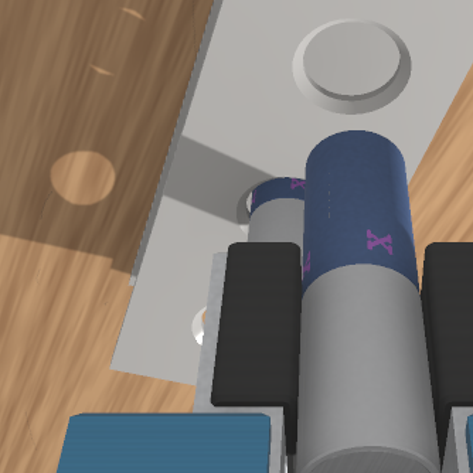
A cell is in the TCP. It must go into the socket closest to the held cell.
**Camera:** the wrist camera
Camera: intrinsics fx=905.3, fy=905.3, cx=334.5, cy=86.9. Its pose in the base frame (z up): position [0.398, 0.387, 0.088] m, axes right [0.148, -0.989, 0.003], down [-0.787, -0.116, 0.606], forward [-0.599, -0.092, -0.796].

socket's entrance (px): (351, 68)
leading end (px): (355, 168)
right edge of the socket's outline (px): (401, 66)
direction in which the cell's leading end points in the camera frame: [-0.01, -0.55, 0.83]
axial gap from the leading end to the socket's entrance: 24.3 mm
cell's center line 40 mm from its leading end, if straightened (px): (363, 419)
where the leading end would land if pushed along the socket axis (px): (352, 68)
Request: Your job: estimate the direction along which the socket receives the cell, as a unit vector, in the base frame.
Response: [0.00, 0.00, -1.00]
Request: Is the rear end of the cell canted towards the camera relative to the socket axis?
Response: yes
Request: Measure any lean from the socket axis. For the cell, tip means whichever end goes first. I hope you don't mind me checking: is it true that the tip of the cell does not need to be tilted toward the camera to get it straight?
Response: No
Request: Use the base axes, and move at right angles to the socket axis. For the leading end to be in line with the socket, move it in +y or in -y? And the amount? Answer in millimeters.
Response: 0.0 mm
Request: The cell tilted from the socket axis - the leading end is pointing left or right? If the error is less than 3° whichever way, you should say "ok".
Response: ok
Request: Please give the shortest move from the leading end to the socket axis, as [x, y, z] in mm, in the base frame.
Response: [0.0, 0.0, 0.0]
